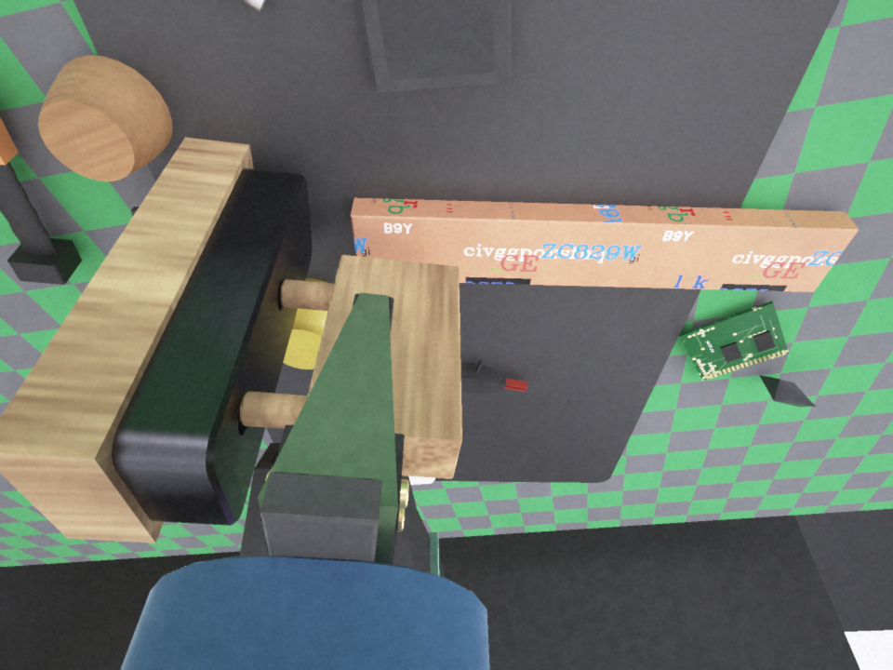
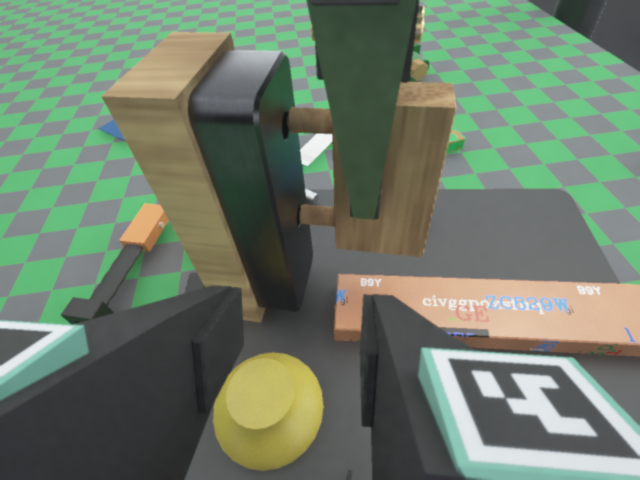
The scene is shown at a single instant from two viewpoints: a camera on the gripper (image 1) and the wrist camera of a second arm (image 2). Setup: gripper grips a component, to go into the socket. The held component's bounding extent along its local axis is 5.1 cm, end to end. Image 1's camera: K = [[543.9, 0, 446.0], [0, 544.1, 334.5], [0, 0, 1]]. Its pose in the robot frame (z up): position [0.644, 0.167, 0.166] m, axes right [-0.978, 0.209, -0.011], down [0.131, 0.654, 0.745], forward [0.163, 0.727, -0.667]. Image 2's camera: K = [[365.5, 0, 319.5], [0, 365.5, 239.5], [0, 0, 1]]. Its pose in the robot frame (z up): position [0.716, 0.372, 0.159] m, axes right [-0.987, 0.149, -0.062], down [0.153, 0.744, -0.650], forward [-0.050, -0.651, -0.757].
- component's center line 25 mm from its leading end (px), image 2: (363, 176)
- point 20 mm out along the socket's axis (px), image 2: (346, 180)
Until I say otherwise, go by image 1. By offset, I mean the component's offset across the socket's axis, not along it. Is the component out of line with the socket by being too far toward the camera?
Yes
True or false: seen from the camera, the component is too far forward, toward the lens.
True
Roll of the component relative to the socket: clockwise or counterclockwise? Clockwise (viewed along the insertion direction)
clockwise
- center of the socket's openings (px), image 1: (264, 350)
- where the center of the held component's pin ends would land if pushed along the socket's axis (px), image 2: (294, 172)
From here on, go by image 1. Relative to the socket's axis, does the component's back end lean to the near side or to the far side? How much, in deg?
0°
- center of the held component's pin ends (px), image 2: (296, 172)
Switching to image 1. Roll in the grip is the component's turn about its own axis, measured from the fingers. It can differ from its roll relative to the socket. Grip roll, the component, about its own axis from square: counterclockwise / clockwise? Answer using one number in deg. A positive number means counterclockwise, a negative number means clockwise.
0
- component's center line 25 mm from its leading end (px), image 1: (361, 352)
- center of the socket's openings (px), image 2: (293, 176)
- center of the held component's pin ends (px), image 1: (265, 344)
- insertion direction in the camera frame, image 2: [-0.98, -0.10, 0.16]
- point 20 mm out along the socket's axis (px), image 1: (340, 356)
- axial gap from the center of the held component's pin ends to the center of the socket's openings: 1 mm
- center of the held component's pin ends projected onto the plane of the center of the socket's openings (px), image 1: (263, 344)
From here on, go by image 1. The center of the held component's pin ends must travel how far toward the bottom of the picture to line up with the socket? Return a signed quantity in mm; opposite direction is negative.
+1
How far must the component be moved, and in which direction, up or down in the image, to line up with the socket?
1 mm down
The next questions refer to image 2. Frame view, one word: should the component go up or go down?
down
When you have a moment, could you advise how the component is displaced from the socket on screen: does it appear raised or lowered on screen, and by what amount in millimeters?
Raised, 2 mm
